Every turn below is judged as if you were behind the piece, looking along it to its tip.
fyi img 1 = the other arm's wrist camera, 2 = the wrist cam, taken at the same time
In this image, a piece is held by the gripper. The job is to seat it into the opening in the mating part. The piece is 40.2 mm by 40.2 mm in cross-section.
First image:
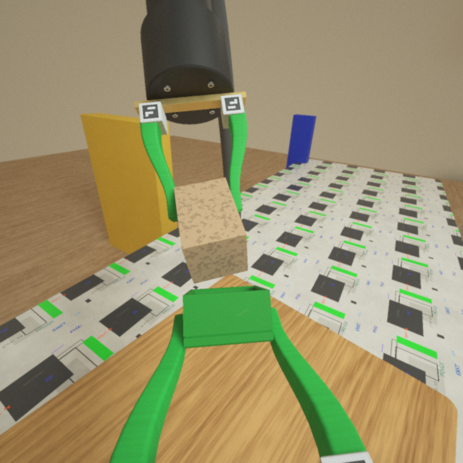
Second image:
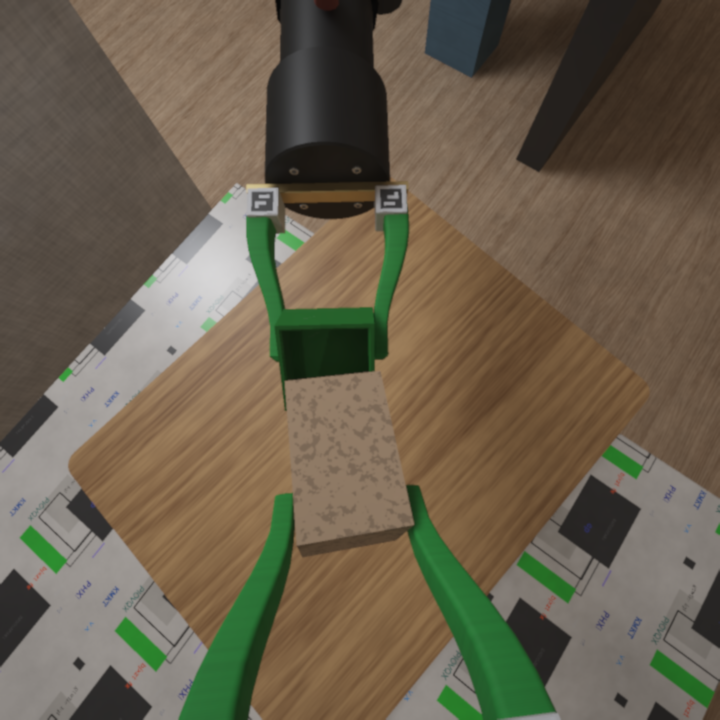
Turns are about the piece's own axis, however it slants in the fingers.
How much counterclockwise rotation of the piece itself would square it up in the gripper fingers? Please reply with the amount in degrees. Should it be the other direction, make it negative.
2
